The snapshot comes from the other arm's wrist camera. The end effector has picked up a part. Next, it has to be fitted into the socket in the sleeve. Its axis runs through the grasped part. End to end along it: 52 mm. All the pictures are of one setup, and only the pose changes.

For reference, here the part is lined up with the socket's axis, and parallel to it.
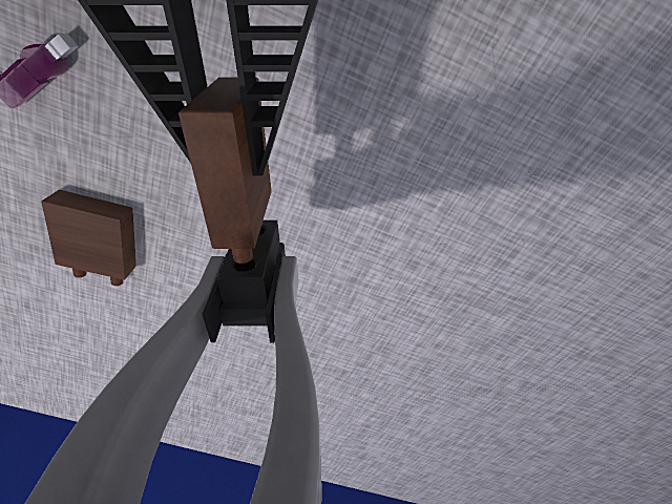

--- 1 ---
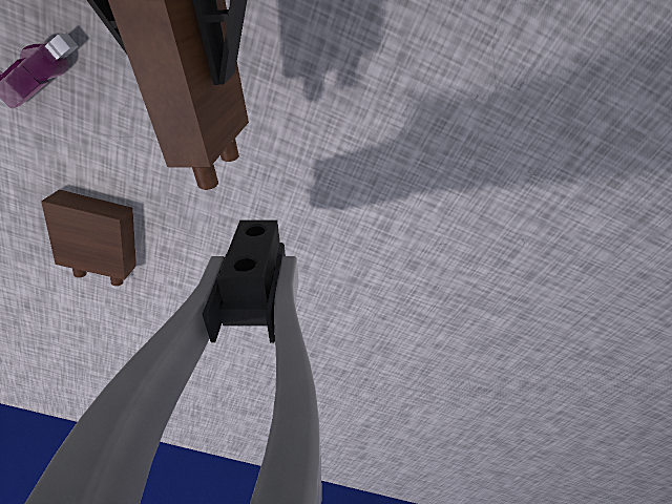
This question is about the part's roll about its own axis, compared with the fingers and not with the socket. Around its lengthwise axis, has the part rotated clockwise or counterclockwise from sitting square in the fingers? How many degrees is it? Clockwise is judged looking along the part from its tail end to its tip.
clockwise, 6°
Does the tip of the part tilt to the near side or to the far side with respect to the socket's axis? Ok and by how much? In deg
0°
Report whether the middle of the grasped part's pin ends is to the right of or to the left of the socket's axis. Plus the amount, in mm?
left, 5.6 mm
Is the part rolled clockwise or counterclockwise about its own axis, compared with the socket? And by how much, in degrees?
clockwise, 6°
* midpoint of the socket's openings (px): (250, 245)

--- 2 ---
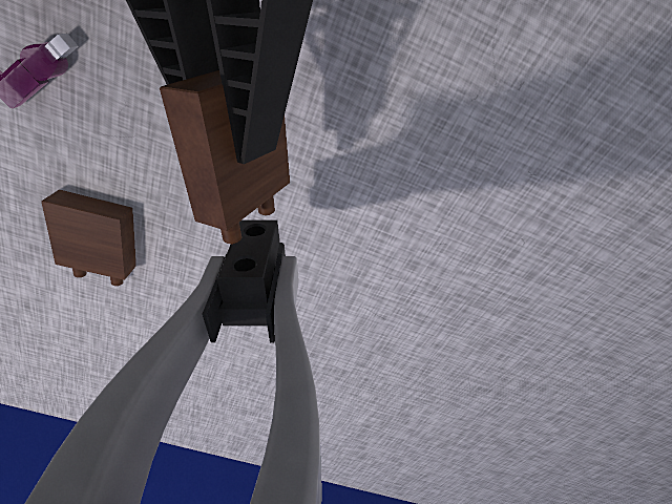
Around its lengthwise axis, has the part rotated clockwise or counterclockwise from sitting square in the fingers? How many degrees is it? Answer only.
counterclockwise, 9°
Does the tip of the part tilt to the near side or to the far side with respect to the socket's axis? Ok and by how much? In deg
0°
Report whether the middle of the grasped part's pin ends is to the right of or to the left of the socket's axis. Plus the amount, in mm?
right, 1.4 mm
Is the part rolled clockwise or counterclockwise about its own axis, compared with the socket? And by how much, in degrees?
clockwise, 26°
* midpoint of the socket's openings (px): (250, 245)

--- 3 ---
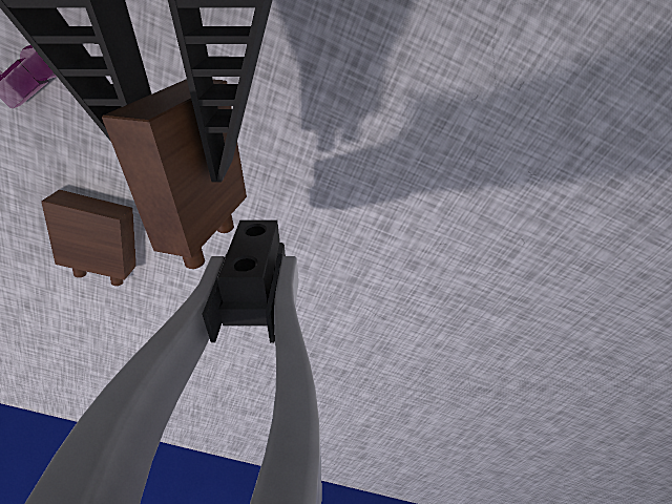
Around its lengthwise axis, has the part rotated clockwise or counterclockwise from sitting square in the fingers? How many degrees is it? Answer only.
clockwise, 15°
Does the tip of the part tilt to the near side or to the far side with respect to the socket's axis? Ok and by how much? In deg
far side, 2°
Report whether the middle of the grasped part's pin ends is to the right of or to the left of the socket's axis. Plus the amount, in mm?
left, 13.5 mm
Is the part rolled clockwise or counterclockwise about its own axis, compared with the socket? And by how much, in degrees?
clockwise, 15°
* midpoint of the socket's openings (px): (250, 245)

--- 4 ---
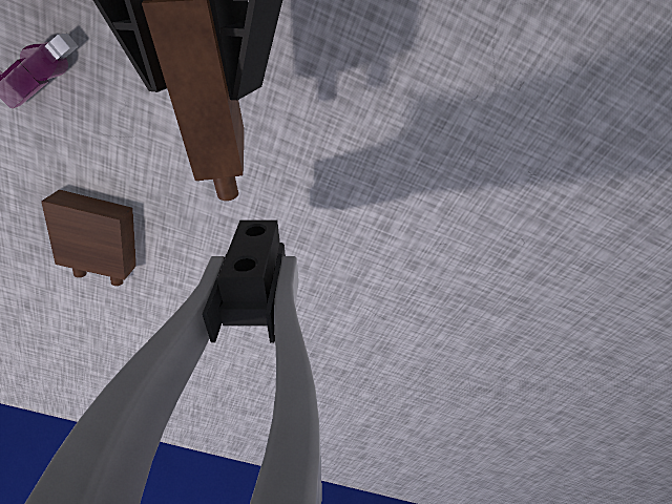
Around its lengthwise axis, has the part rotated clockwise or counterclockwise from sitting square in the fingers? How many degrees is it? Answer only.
counterclockwise, 29°
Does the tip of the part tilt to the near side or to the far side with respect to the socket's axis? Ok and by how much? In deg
0°
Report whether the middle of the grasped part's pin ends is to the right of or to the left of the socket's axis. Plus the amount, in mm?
left, 3.0 mm
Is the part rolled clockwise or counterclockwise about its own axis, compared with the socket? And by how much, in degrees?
counterclockwise, 11°
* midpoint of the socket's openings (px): (250, 245)

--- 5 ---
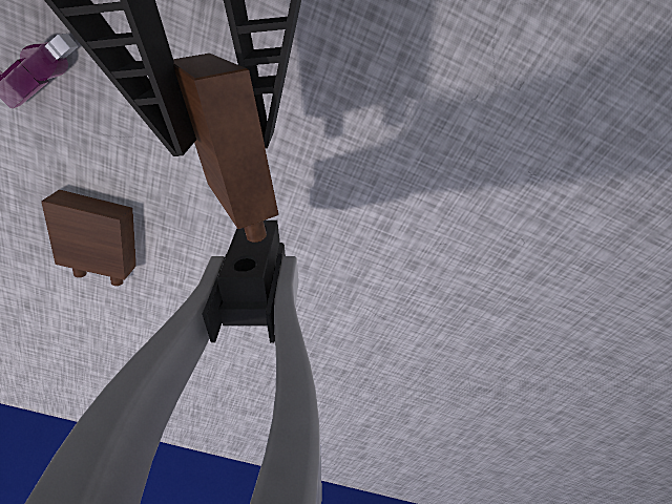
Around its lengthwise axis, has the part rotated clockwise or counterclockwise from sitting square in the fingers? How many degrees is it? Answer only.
counterclockwise, 29°
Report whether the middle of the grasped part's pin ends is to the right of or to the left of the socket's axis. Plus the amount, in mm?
right, 0.2 mm
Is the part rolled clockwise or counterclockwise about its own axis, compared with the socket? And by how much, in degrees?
counterclockwise, 29°
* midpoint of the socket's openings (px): (250, 245)

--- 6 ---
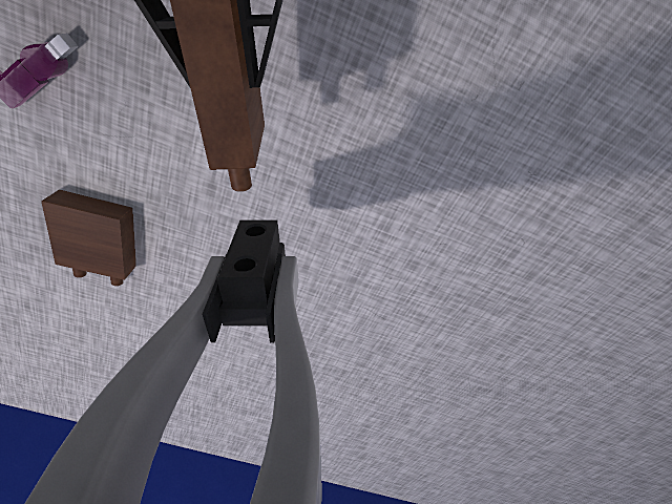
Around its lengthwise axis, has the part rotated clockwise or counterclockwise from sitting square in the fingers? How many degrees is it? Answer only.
0°
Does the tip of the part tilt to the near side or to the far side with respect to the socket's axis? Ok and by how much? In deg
0°
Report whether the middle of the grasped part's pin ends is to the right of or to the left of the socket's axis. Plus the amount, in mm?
right, 2.5 mm
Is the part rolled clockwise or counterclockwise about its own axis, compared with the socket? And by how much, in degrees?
counterclockwise, 5°
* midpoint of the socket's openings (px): (250, 245)

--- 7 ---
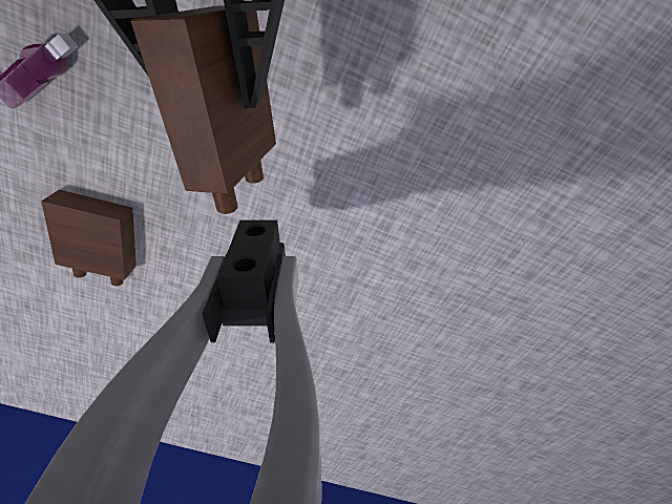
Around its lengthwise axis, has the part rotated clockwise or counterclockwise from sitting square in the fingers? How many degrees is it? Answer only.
clockwise, 13°
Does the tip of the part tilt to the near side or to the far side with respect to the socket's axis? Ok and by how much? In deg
near side, 1°
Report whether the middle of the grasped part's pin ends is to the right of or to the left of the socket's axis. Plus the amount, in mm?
right, 0.3 mm
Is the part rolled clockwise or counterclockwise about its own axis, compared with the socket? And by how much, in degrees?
clockwise, 13°
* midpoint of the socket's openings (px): (250, 245)
